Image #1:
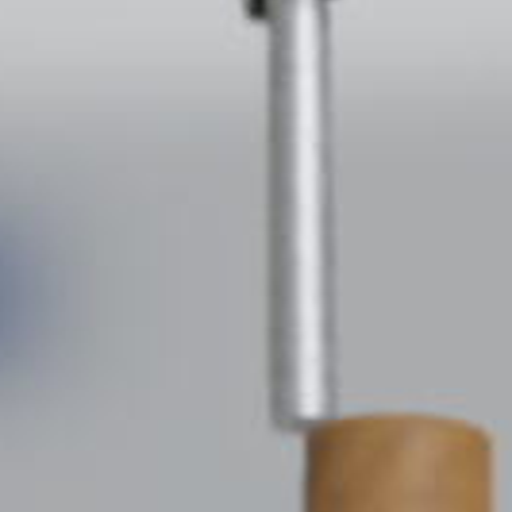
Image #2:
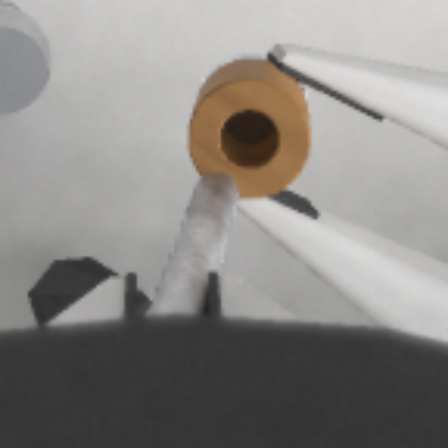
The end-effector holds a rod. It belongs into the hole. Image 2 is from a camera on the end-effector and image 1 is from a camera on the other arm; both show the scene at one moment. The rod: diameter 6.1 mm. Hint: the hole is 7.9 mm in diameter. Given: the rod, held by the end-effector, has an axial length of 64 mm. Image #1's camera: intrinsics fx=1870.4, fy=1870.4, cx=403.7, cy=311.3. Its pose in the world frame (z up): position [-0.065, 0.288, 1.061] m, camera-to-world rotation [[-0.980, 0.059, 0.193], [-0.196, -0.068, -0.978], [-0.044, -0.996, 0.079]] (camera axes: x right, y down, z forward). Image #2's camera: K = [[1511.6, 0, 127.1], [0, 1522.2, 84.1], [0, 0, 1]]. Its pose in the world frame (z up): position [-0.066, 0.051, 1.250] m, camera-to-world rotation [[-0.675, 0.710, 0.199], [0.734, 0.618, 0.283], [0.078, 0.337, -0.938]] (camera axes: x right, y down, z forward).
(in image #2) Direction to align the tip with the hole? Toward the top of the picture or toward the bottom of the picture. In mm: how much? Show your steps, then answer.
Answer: Tip at (216, 193), hole at (248, 139)
Gap along the axis ≈ 0.8 mm
Pushed straight in, it lands at (216, 192)
Its miss has a component of 53.3 px toward the bottom of the picture
Scale that way ≈ 7.29 px/mm
Offset = 53.3 / 7.29 = 7.3 mm
Answer: up, 7.3 mm

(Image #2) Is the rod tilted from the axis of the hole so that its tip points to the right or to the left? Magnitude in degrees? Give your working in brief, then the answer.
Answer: Tip at (216, 193)
30 mm back along its center line: (194, 261)
If it were straight, that would be at (206, 255)
The difference has a component of 11.5 px to the left
At about 8.65 px/mm, that's 11.5 / 8.65 = 1.3 mm
Its rear end leans asin(1.3 / 30) = 2° that way, so its tip points to the right
Answer: right, 2°
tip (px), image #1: (303, 425)
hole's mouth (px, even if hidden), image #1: (398, 436)
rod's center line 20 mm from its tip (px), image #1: (300, 217)
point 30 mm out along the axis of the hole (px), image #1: (404, 125)
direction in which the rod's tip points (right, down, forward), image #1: [0.03, 0.94, -0.34]
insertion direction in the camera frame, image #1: [-0.02, 0.95, -0.31]
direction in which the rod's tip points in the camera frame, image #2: [0.14, -0.19, 0.97]
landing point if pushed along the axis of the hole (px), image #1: (302, 434)

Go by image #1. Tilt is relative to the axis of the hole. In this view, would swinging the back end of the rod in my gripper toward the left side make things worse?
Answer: Yes
